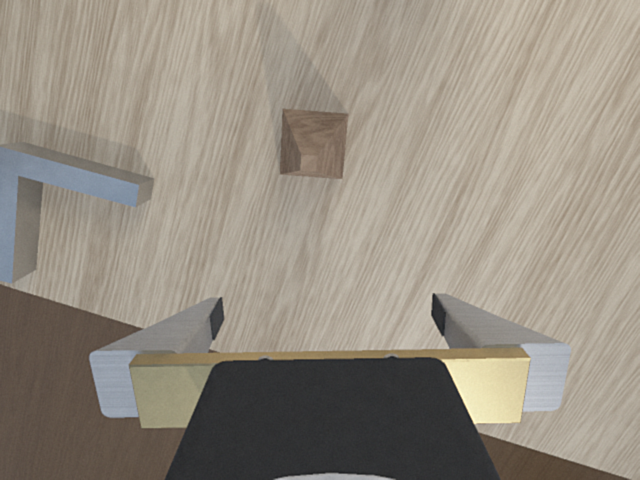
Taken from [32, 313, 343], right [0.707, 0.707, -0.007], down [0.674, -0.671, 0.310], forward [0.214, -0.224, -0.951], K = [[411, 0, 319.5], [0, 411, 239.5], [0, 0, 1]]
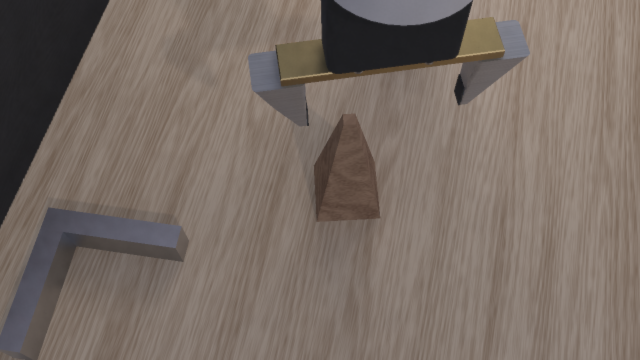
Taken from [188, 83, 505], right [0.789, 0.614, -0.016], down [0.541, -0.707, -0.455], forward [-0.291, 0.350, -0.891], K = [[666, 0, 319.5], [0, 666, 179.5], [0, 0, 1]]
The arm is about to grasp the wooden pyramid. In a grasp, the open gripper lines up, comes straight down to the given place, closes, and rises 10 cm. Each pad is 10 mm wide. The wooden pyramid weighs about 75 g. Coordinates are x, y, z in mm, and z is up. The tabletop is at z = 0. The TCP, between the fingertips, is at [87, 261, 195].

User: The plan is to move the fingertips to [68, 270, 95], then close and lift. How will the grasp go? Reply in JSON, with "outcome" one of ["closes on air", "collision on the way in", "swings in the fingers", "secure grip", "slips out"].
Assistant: {"outcome": "closes on air"}

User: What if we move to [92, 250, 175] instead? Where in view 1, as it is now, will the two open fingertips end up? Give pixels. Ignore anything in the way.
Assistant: [227, 309] and [409, 306]

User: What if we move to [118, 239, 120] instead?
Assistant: [267, 306] and [405, 303]

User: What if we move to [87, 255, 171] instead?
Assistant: [227, 292] and [408, 289]

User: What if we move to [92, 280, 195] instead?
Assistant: [266, 285] and [478, 281]
